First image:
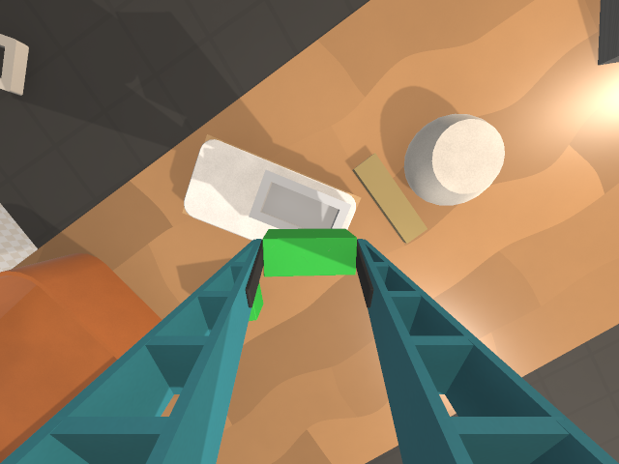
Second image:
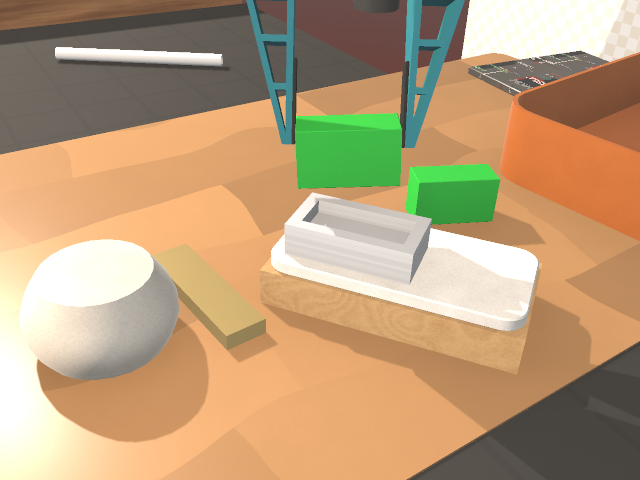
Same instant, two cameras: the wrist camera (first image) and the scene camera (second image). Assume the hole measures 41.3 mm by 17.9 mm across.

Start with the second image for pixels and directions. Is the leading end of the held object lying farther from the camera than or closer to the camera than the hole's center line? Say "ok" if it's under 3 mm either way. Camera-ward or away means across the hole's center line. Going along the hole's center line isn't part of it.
farther
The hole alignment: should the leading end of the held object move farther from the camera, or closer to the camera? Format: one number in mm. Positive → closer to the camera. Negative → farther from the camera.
16.8
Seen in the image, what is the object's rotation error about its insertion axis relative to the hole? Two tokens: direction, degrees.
anticlockwise 22
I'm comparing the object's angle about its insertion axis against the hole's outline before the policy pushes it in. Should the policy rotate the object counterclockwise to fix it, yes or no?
No.
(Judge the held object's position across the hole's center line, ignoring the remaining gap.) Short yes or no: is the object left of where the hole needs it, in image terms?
Yes
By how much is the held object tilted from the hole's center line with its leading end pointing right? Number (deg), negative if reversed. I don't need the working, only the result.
4
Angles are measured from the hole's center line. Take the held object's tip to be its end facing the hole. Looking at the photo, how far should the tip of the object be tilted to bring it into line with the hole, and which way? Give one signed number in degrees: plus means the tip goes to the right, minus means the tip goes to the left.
-4°
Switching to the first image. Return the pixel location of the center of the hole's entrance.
(299, 210)
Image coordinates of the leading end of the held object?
(307, 244)
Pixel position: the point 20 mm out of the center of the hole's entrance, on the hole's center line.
(298, 213)
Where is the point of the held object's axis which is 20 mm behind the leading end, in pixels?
(309, 254)
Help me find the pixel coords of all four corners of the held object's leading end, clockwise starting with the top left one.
(268, 229), (345, 228), (344, 258), (269, 260)
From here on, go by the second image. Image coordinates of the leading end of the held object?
(348, 178)
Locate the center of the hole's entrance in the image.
(359, 221)
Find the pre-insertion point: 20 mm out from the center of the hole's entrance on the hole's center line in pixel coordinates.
(362, 175)
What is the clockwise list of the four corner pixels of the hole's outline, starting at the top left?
(318, 200), (416, 222), (403, 244), (301, 220)
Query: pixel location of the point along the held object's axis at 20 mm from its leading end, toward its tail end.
(347, 131)
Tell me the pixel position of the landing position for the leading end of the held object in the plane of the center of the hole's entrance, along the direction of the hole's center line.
(347, 199)
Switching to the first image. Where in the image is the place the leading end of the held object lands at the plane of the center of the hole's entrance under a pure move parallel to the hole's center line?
(307, 240)
